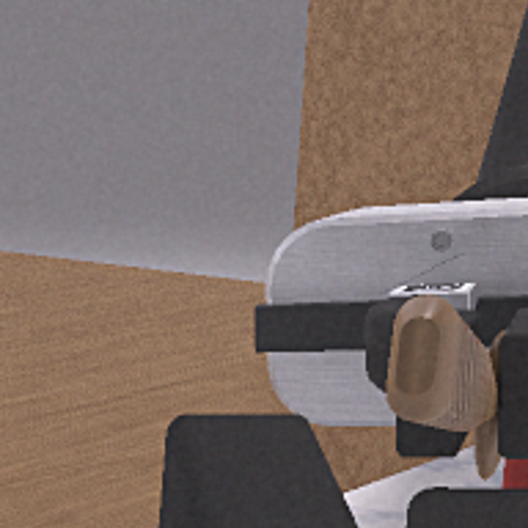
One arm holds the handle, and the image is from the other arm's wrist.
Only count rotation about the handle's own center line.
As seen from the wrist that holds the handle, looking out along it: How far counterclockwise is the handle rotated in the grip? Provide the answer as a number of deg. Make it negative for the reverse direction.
6
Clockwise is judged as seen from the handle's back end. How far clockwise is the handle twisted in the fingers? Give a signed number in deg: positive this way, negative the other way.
-6
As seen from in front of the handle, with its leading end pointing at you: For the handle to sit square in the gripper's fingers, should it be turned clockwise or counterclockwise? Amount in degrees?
counterclockwise, 6°
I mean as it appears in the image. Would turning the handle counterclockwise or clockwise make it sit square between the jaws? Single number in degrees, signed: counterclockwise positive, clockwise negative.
6
